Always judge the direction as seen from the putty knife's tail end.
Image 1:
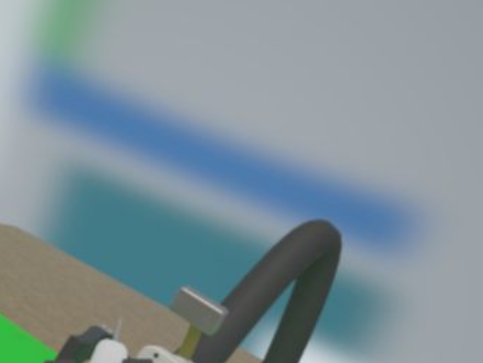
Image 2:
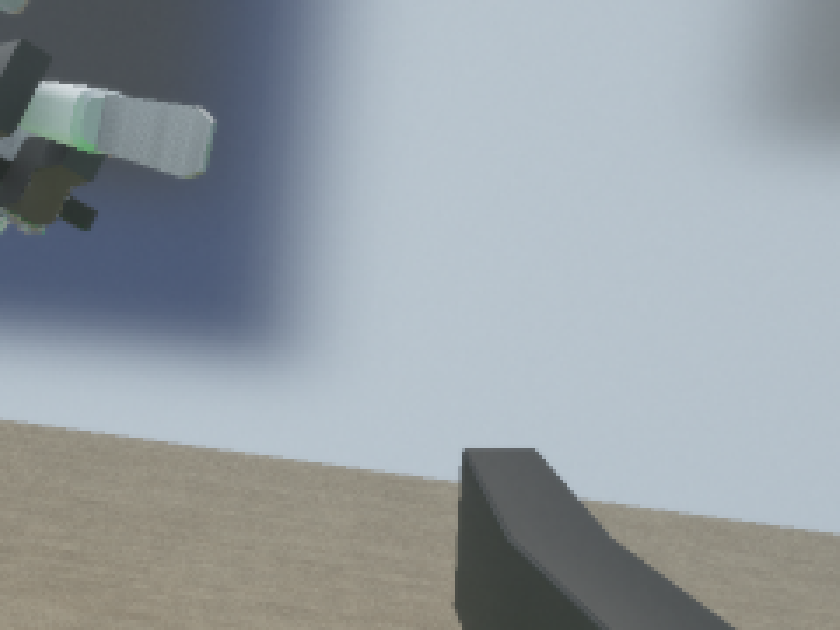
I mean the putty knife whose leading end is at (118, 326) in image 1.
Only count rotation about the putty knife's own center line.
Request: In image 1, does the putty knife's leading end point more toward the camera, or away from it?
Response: Away
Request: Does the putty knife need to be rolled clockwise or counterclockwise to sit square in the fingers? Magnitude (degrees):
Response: Counterclockwise, 19°
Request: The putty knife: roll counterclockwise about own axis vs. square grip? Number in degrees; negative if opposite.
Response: -19
